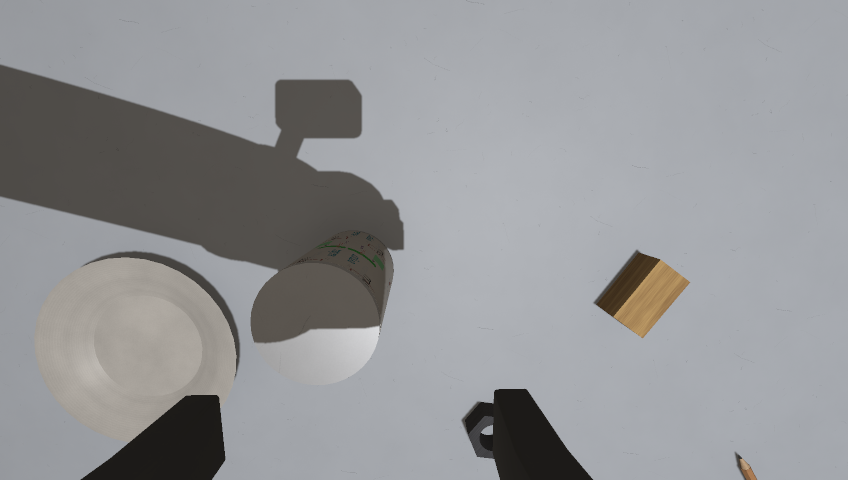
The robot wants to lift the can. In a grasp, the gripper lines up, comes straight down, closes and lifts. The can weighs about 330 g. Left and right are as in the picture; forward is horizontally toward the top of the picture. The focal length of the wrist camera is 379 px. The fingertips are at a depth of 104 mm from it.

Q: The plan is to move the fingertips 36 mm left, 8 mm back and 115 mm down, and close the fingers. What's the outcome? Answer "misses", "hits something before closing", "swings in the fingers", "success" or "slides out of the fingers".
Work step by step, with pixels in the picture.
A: Open fingertips: [261, 312] and [390, 309]
Their height above the table: 98 mm
Way in: clear.
The fingers overlap it by 24 mm from their tips.
Width at the pads: 65 mm
Once gripped, the pads press on it head-on.
Weight: about 330 g
Center of mass: [339, 291], 1 mm horizontally from the middle of where it's gripped
The pads can hold that.
Answer: success

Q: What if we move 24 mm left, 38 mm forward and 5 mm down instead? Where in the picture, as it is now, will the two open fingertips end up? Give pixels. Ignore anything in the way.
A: [130, 289] and [406, 285]

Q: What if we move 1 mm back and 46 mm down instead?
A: [281, 354] and [470, 350]

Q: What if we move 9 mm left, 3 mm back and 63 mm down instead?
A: [274, 342] and [443, 339]

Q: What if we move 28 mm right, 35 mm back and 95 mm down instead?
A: [370, 371] and [508, 369]
